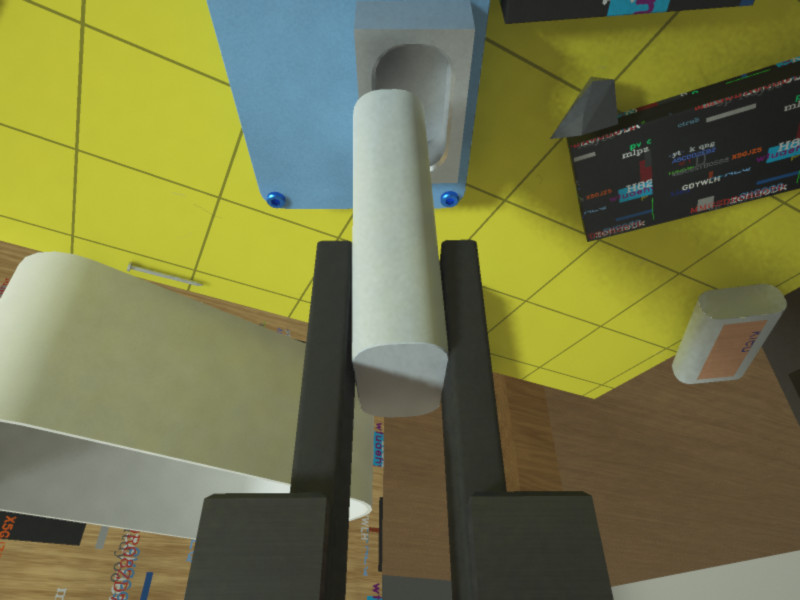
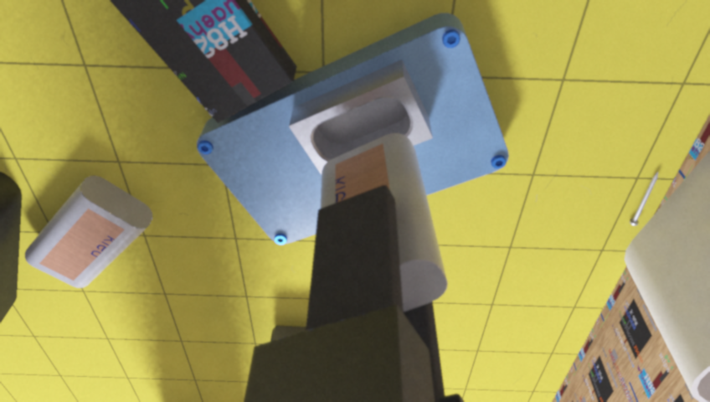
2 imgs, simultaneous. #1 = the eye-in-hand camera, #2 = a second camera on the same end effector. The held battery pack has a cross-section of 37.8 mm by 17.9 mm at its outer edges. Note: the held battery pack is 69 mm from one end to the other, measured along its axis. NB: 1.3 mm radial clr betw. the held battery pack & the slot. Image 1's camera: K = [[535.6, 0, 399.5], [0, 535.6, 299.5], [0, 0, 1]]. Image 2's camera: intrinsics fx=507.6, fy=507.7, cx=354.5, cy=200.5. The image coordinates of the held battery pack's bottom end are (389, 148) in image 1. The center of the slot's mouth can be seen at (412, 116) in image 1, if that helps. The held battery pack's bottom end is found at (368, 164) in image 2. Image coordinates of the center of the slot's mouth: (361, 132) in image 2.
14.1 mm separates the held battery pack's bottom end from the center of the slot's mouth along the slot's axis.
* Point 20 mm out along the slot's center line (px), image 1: (414, 162)
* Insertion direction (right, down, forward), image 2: [0.02, -0.65, 0.76]

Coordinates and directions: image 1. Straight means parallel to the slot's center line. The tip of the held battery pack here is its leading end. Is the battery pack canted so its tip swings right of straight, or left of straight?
Left

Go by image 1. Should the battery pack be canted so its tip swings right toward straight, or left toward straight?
Right
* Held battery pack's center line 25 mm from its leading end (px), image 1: (392, 220)
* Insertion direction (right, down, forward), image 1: [-0.01, -0.81, 0.59]
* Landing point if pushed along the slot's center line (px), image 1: (389, 117)
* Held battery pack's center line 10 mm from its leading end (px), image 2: (369, 179)

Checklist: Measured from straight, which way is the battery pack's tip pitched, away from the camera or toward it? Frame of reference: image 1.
The tip is pitched 5° toward the camera.

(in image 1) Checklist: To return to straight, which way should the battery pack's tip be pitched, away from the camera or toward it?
The tip should be pitched 5° away from the camera.
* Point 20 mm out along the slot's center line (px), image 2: (360, 161)
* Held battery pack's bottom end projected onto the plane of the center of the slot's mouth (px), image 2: (368, 144)

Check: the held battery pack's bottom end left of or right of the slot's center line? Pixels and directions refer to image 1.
Left

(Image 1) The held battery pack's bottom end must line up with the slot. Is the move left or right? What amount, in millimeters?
6.5 mm right

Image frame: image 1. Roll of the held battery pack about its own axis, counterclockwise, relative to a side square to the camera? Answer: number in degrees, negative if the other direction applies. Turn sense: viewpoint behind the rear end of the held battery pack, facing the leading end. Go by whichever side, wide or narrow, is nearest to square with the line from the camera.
-1

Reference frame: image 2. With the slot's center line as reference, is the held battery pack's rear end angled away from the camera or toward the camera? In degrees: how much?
4° toward
